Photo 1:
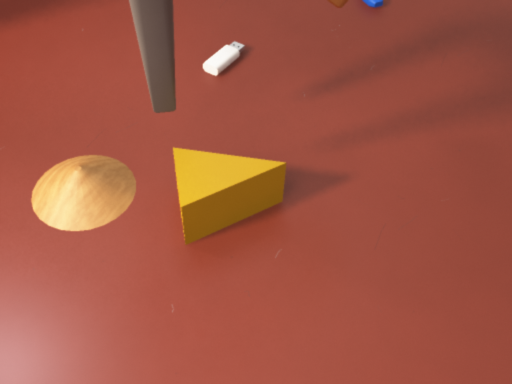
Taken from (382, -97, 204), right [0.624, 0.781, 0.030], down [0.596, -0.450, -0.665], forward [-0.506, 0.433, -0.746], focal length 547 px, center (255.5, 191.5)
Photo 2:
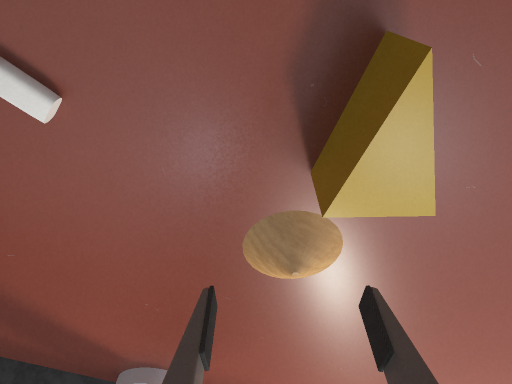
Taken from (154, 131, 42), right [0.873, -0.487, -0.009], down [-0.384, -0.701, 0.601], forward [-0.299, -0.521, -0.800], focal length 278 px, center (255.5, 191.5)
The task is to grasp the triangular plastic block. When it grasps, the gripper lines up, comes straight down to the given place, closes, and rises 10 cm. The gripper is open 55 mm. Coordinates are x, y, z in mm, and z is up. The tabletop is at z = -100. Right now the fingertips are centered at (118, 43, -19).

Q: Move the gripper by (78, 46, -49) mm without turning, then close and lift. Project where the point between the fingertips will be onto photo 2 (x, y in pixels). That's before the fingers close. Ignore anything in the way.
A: (424, 42)

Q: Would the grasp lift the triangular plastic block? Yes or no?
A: Yes

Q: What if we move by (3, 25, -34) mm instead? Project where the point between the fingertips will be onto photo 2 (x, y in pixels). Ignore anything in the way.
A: (262, 191)

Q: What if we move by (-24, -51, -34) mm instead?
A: (283, 299)

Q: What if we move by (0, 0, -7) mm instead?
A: (286, 280)
